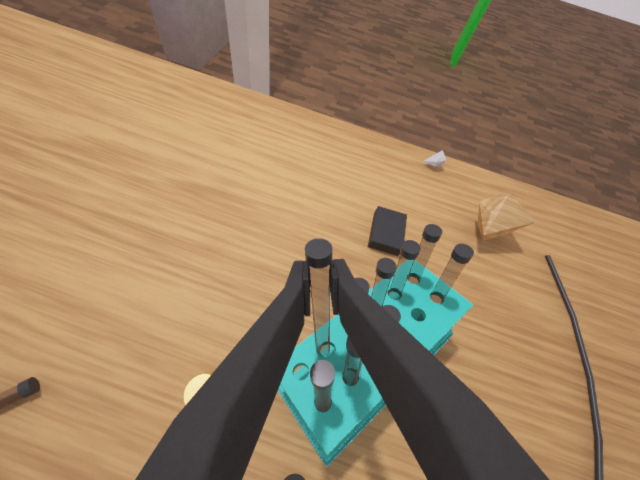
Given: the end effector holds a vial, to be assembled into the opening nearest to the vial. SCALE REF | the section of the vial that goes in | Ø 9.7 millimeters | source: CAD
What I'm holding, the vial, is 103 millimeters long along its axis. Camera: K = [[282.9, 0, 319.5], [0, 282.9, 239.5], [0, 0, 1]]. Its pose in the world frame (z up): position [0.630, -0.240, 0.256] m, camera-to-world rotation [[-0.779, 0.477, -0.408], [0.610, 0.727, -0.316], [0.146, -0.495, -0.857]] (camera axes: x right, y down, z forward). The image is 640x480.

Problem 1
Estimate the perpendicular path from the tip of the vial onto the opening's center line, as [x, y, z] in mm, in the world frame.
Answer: [-3.2, 1.3, 0.3]
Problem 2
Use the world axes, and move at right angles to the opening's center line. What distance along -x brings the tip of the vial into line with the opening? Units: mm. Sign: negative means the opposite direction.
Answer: +3.2
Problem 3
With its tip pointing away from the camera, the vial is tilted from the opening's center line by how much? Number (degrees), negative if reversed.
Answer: -2
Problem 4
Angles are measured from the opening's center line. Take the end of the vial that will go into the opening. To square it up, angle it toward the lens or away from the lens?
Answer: Away from the lens
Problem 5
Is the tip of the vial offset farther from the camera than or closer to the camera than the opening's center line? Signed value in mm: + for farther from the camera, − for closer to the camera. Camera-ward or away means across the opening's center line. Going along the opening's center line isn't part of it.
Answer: -1.0
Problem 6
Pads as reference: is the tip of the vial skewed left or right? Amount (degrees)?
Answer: Right, 1°
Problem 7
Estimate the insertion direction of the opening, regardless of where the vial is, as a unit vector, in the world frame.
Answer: [0.00, 0.25, -0.97]
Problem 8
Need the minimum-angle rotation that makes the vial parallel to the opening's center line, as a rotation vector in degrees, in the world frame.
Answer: [-2, 1, 0]
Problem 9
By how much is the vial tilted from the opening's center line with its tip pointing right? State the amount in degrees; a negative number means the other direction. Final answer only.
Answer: +1
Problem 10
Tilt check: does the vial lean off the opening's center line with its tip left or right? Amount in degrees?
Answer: Right, 1°
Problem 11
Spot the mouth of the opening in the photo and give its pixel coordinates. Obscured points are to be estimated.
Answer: [327, 349]
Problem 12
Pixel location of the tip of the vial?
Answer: [322, 349]
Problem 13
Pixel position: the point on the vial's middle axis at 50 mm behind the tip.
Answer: [321, 312]
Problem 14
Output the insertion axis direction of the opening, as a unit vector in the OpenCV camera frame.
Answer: [0.01, 0.66, 0.75]
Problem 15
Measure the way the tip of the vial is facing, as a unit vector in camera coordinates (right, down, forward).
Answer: [0.03, 0.69, 0.72]
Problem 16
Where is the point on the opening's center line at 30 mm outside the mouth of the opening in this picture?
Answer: [328, 330]
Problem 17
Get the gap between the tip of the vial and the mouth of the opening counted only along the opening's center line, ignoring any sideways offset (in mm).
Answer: 1.5 mm
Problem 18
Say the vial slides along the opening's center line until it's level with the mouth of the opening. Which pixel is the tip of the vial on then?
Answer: [322, 350]
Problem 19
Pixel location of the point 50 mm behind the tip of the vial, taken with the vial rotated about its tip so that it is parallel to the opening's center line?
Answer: [322, 315]
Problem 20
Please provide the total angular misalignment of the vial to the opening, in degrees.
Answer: 2°
